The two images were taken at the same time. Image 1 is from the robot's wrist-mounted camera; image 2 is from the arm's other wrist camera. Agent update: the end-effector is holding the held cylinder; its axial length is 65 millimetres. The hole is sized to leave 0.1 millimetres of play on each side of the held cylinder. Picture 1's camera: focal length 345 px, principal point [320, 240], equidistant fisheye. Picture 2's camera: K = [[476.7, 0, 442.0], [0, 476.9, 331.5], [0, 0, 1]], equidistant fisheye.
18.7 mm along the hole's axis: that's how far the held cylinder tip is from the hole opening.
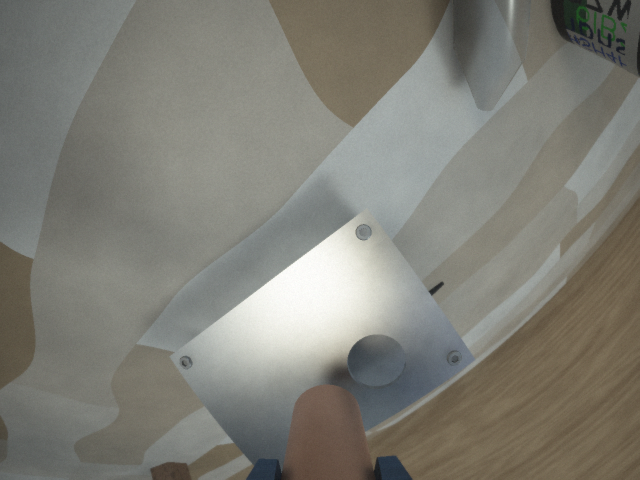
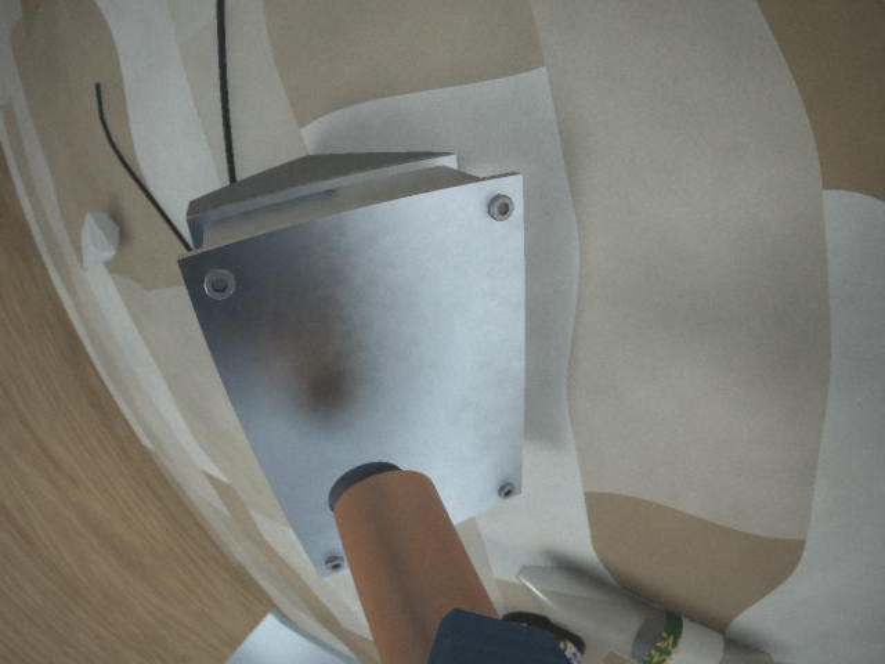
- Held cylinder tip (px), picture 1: [326, 414]
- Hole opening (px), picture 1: [376, 362]
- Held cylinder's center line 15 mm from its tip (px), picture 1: [327, 441]
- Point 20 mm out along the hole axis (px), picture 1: [377, 386]
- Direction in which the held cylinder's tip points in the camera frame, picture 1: [0.01, 0.02, 1.00]
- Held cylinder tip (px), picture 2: [385, 504]
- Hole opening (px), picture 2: [368, 492]
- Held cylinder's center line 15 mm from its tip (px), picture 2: [413, 575]
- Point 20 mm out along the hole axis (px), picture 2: [401, 558]
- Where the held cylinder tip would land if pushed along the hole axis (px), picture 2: [353, 440]
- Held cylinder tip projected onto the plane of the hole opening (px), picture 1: [333, 388]

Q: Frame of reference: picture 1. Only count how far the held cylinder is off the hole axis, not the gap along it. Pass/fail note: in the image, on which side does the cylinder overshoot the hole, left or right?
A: Left

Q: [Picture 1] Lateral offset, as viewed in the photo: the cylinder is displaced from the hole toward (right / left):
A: Left

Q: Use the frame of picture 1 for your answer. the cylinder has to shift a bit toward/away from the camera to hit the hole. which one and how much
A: toward, 11.3 mm

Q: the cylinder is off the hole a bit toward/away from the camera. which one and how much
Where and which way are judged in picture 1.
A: away, 11.3 mm

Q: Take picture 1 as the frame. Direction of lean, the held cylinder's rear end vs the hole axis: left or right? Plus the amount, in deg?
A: 8° right

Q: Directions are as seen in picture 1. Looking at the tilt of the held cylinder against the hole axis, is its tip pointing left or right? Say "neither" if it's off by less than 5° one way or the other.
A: Left

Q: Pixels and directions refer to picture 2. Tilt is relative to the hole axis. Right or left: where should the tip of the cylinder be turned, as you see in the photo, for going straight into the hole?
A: left
